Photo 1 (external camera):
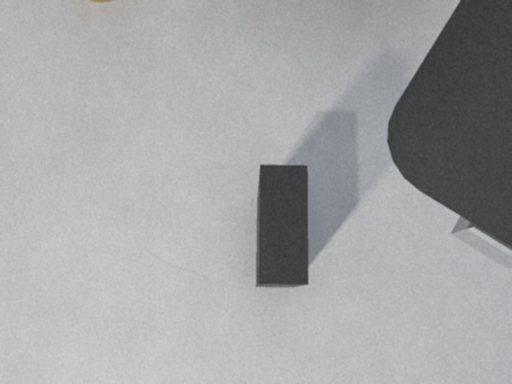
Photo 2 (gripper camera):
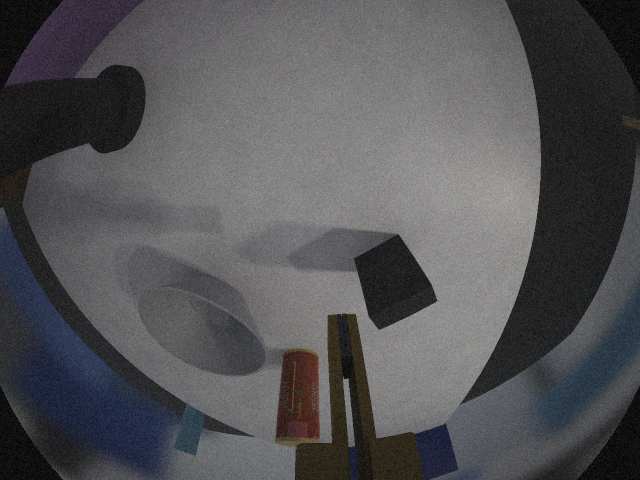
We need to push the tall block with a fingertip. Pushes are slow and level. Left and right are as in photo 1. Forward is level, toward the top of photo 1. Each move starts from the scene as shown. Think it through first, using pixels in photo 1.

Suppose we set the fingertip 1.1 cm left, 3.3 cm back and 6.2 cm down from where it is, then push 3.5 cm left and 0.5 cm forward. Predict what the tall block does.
Center of mass: (278, 234)
Path: (362, 243) to (286, 233)
The push is 4.5 cm up, and the edge of the base is 1.0 cm past the center of mass.
Tipping takes table friction over about 0.2, and most tables have more.
Answer: It starts to tip over.

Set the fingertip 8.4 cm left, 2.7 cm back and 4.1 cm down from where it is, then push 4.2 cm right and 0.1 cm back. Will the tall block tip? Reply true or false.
Center of mass: (278, 234)
Path: (200, 225) to (300, 226)
The push is 6.6 cm up, and the edge of the base is 1.0 cm past the center of mass.
Tipping takes table friction over about 0.2, and most tables have more.
Answer: true
